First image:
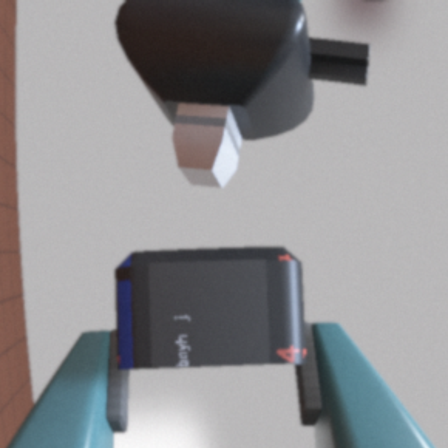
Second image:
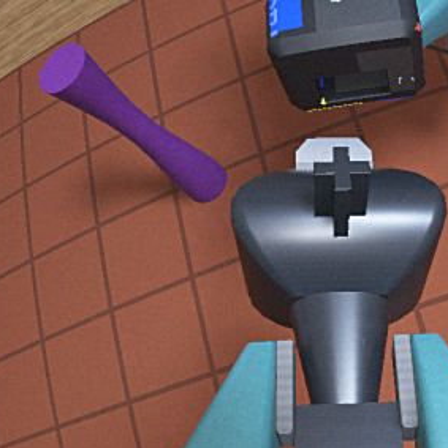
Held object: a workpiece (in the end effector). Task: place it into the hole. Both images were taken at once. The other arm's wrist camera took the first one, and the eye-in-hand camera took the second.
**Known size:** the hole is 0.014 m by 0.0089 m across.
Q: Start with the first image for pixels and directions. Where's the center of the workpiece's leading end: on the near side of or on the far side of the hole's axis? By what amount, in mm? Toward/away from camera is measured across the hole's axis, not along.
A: 4.7 mm to the far side
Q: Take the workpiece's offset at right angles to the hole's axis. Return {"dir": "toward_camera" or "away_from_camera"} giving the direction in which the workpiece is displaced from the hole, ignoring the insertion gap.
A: {"dir": "away_from_camera"}
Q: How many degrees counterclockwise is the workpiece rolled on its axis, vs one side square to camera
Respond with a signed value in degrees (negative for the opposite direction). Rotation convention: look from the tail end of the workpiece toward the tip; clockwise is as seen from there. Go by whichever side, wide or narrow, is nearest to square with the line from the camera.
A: -15
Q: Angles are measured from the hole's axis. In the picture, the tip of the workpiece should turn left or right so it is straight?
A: right
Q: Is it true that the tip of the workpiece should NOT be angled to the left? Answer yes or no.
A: yes
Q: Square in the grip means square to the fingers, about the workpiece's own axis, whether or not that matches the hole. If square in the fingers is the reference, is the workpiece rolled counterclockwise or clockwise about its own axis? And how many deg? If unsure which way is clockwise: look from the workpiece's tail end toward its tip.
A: 3° clockwise
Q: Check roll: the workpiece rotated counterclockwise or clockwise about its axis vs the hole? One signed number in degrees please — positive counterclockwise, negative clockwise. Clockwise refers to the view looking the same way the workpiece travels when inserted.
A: -11
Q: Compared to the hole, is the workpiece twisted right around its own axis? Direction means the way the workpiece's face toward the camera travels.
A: no
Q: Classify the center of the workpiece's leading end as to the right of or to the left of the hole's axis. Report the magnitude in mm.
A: 3.2 mm right
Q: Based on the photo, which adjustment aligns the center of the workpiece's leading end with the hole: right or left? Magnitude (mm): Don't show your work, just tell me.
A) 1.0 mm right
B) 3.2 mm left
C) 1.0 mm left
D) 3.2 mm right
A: B
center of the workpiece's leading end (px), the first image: (201, 177)
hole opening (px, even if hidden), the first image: (183, 263)
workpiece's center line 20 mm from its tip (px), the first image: (221, 73)
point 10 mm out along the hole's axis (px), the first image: (181, 201)
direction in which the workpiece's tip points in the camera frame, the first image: [-0.16, 0.99, 0.01]
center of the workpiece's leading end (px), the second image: (332, 147)
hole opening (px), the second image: (352, 86)
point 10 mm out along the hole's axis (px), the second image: (357, 128)
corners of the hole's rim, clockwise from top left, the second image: (313, 80), (385, 69), (389, 93), (322, 103)
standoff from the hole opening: 15.3 mm
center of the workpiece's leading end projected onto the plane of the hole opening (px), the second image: (326, 82)
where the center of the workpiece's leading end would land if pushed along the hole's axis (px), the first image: (204, 267)
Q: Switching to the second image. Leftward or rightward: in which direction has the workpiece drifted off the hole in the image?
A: Leftward
